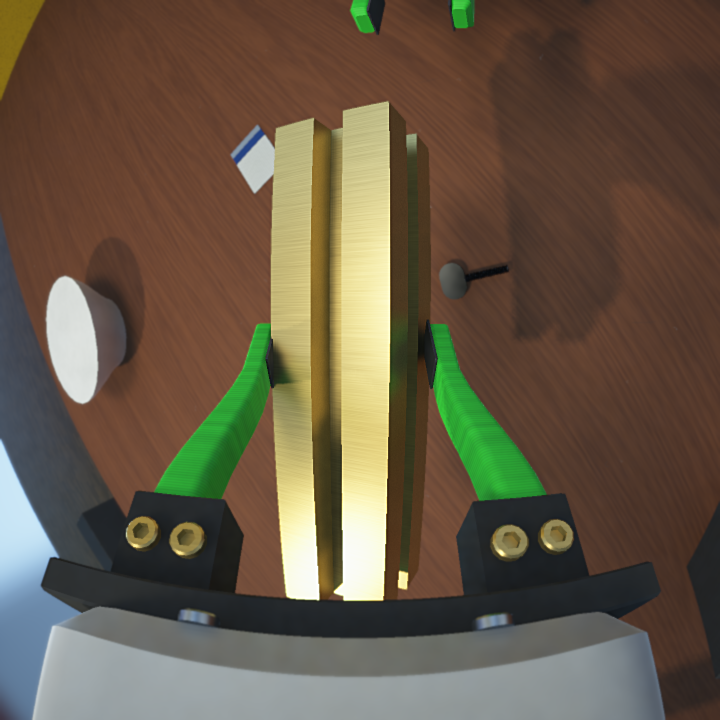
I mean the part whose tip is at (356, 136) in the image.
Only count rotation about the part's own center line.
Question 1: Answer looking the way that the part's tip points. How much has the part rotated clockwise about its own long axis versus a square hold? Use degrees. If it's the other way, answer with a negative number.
-26

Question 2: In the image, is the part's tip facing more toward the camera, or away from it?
away

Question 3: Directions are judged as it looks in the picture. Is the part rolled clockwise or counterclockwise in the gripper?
counterclockwise

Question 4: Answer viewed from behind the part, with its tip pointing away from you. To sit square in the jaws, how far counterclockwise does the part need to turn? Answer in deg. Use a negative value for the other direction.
-26
